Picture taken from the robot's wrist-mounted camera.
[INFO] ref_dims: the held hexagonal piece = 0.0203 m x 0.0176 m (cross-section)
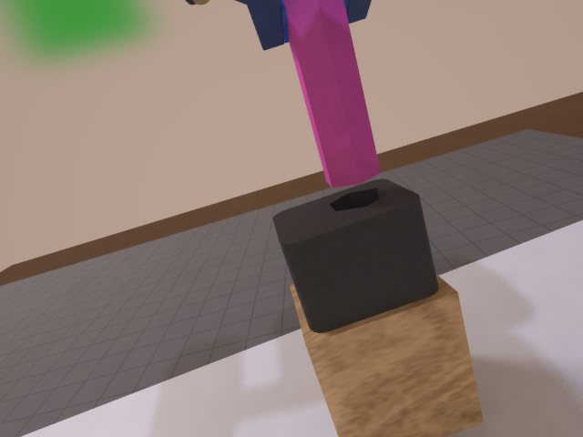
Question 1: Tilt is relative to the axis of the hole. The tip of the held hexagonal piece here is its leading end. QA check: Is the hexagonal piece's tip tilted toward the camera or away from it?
The tip is tilted 2° away from the camera.
